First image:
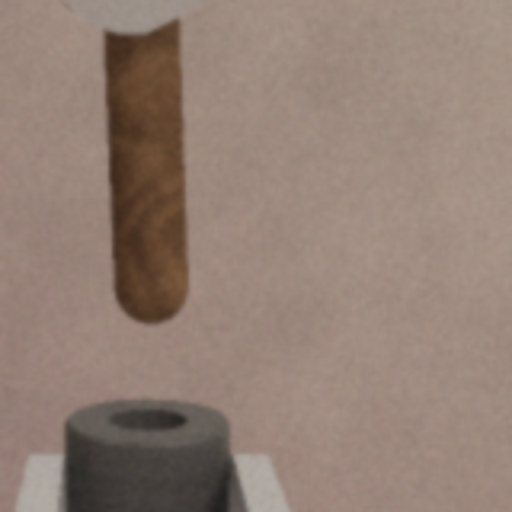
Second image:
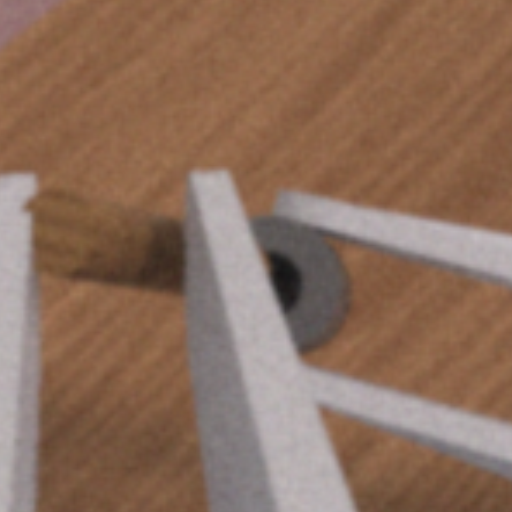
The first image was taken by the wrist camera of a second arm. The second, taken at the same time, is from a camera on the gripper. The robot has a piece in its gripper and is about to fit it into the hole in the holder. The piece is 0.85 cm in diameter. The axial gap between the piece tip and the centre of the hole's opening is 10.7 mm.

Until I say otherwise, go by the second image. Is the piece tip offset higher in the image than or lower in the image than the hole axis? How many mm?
higher, 1.1 mm
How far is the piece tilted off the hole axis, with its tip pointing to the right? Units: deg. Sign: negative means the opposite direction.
10
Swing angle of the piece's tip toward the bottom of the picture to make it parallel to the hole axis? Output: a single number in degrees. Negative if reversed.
0
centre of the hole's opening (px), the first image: (147, 419)
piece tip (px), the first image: (152, 324)
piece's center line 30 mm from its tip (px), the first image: (142, 51)
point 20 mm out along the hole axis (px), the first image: (149, 245)
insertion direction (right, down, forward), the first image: [0.00, 0.94, 0.34]
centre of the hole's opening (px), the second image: (269, 284)
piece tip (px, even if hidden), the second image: (245, 271)
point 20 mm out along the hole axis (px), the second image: (252, 276)
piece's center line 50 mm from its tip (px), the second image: (104, 242)
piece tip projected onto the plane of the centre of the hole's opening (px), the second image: (255, 276)
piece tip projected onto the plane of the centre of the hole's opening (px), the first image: (152, 414)
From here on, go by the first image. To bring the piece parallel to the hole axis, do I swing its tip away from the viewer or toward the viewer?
away
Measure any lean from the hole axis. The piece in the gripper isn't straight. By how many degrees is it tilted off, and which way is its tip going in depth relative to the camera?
9°, tip toward the camera
